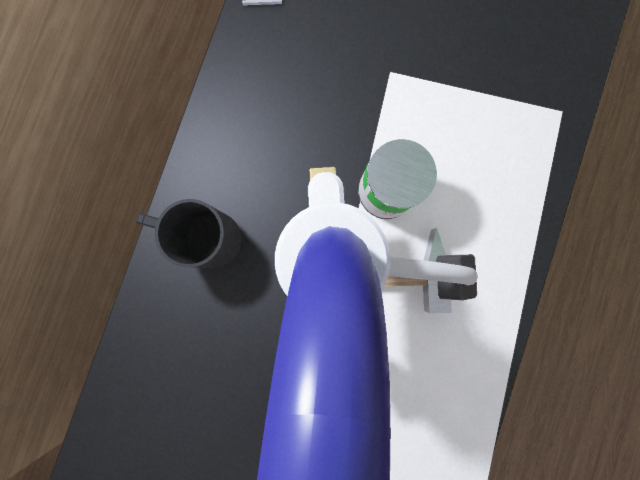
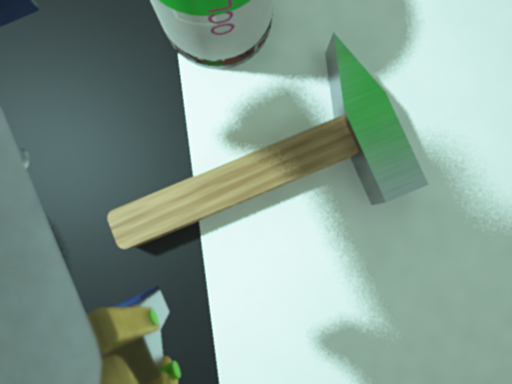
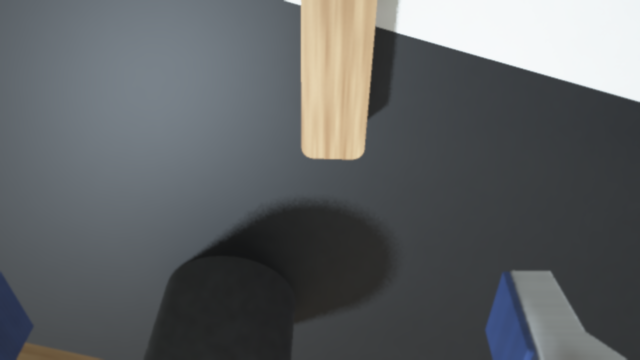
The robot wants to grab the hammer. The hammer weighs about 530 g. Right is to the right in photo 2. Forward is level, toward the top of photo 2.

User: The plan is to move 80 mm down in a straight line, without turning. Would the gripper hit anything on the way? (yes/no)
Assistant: no
